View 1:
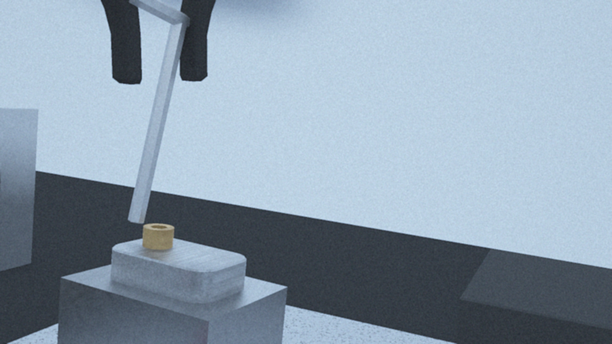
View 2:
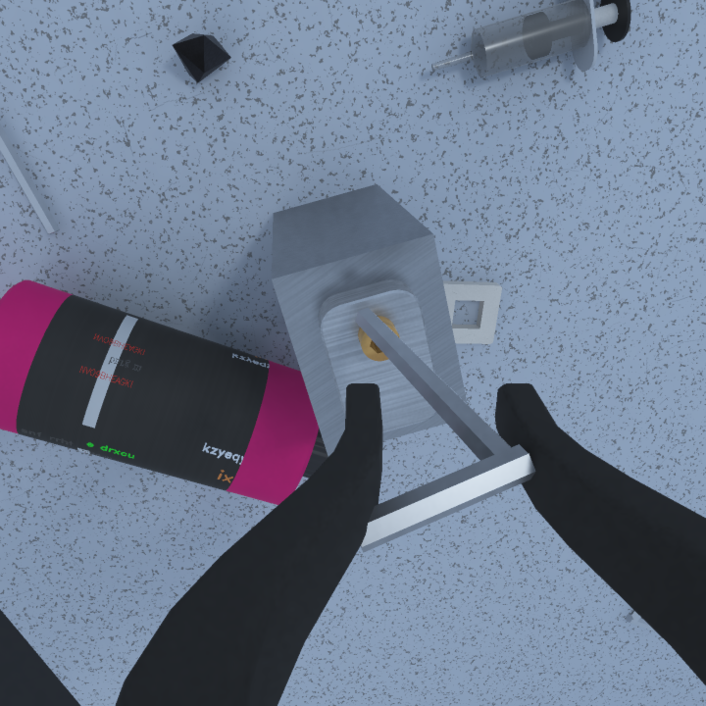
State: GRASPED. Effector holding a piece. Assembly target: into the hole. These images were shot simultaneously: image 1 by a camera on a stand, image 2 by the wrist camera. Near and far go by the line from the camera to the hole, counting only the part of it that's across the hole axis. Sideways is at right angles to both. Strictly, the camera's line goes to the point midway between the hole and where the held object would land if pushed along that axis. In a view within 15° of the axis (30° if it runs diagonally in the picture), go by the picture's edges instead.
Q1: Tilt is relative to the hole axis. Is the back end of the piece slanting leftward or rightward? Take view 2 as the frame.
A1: It slants rightward.
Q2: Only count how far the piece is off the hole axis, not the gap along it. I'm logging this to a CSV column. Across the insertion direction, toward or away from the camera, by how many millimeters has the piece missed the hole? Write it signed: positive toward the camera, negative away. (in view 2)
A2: 9.5
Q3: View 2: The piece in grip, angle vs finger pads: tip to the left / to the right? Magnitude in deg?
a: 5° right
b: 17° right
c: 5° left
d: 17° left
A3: d
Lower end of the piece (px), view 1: (135, 222)
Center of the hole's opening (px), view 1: (158, 226)
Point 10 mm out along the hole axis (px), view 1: (160, 201)
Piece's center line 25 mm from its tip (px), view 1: (149, 158)
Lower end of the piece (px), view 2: (364, 317)
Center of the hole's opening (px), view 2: (380, 343)
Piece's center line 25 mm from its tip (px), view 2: (395, 349)
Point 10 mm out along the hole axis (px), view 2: (386, 356)
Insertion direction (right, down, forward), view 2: [-0.12, -0.39, 0.92]
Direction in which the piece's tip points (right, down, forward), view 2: [-0.29, -0.37, 0.88]
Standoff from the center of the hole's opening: 0.6 mm
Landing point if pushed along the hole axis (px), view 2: (364, 316)
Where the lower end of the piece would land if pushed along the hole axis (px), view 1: (135, 223)
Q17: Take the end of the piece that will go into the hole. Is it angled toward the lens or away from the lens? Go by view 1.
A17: Toward the lens
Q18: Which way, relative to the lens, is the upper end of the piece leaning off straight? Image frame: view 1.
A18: Away from the lens
